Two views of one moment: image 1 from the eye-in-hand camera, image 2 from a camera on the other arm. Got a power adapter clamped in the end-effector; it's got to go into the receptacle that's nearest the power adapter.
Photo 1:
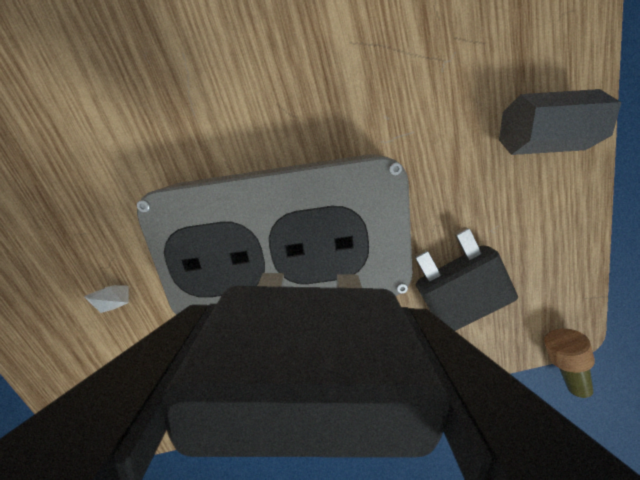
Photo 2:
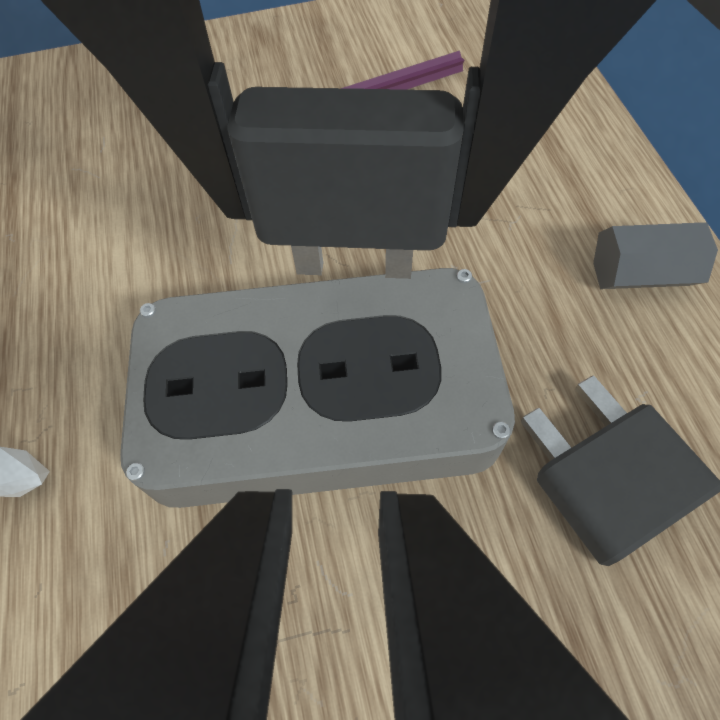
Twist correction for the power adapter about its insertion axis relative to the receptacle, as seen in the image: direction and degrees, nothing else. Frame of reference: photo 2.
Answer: counterclockwise 10°
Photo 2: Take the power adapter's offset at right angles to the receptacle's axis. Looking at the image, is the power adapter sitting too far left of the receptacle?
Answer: Yes
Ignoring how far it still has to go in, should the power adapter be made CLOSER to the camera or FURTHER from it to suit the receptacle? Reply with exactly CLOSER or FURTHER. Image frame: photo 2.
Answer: CLOSER
